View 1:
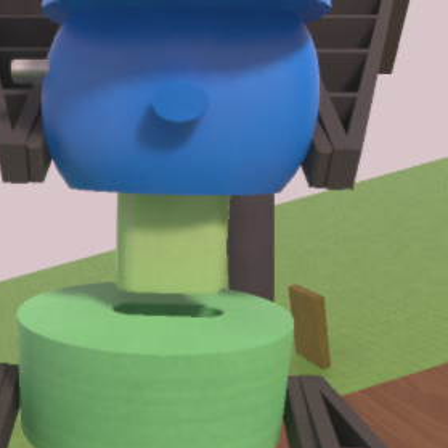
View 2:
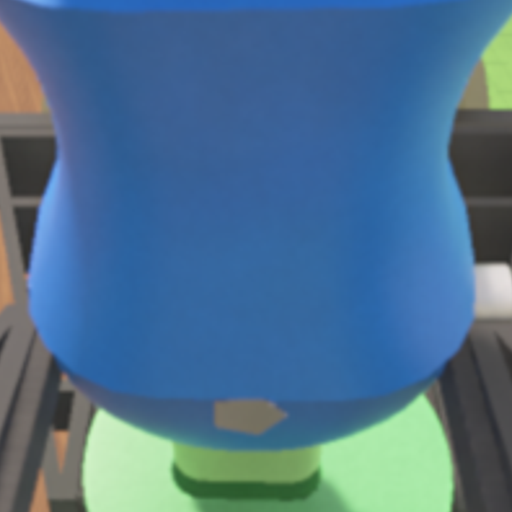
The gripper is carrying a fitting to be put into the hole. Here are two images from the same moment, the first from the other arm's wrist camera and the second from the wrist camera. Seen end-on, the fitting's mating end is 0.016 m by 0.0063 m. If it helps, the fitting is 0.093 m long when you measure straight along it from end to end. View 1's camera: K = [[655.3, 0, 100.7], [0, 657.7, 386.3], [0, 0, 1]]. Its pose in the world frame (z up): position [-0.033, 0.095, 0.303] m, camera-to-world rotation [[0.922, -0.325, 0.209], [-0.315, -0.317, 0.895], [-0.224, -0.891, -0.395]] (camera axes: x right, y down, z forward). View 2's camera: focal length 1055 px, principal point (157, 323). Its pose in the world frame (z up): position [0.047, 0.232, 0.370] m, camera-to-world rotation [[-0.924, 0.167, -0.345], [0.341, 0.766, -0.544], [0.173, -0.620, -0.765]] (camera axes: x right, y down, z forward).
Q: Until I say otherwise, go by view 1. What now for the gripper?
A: It's lined up and straight, so push it straight in.
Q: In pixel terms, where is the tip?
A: (168, 288)
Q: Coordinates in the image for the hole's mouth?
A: (167, 309)
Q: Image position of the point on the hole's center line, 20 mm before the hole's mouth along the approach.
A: (174, 170)
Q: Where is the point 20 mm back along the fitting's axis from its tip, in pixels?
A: (175, 145)
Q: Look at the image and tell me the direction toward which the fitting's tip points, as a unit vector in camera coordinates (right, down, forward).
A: [-0.01, 0.93, 0.37]
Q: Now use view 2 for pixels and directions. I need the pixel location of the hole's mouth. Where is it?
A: (246, 470)
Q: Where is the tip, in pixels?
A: (246, 456)
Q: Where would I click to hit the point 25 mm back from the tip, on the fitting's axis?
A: (248, 320)
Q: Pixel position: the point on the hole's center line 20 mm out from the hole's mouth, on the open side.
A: (247, 371)
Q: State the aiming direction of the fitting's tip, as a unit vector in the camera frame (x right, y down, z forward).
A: [0.06, 0.59, 0.80]
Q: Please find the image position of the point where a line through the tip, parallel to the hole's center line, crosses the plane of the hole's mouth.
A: (246, 470)
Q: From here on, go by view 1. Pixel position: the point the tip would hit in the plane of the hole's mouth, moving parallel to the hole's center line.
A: (167, 309)
